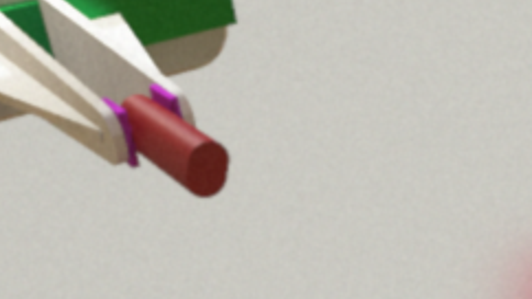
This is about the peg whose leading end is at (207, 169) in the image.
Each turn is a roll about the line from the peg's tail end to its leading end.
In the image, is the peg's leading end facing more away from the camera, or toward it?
Toward
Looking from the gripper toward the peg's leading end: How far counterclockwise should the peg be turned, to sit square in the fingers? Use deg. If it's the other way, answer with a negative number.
-20
